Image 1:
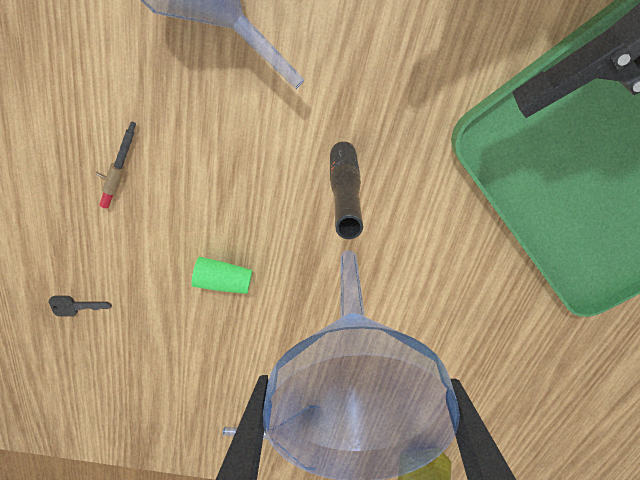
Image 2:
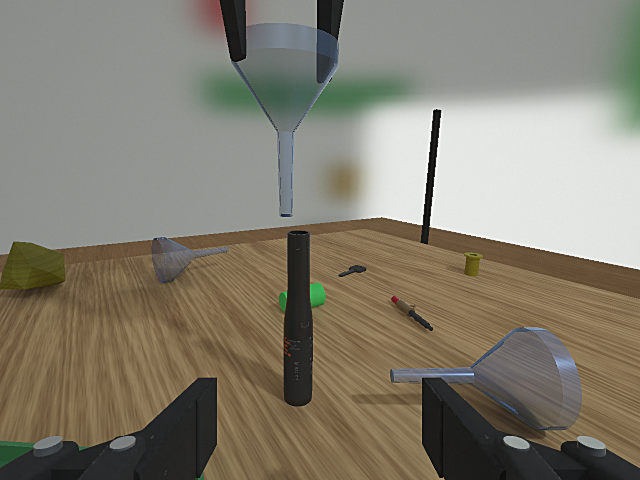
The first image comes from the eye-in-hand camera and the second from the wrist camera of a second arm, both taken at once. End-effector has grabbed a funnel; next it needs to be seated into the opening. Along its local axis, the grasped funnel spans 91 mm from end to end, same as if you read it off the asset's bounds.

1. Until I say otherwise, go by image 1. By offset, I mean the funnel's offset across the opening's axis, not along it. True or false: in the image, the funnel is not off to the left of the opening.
False
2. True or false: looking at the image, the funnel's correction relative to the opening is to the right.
True
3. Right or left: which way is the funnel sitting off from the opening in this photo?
left
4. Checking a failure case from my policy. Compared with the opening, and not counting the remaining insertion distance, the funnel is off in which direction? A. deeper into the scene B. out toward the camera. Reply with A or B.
A
